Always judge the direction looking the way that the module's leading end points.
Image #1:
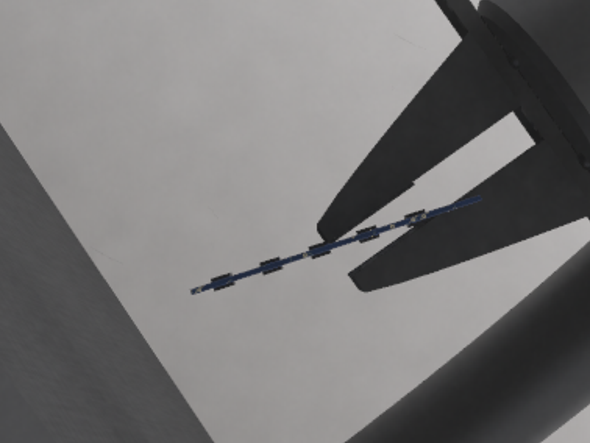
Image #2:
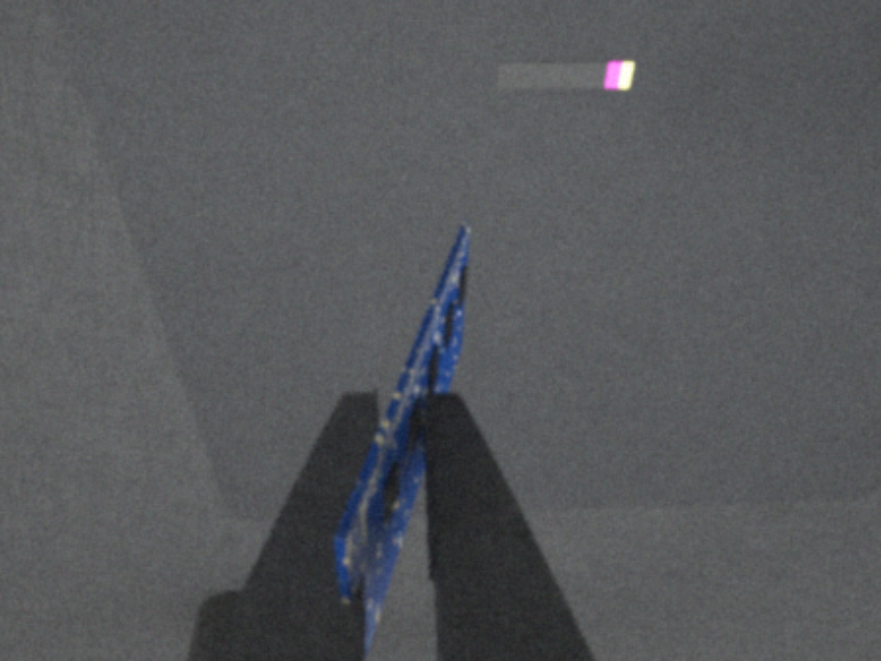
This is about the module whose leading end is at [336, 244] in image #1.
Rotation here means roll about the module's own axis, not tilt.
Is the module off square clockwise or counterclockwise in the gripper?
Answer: counterclockwise
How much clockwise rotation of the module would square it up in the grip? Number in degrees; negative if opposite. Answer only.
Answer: 17.2
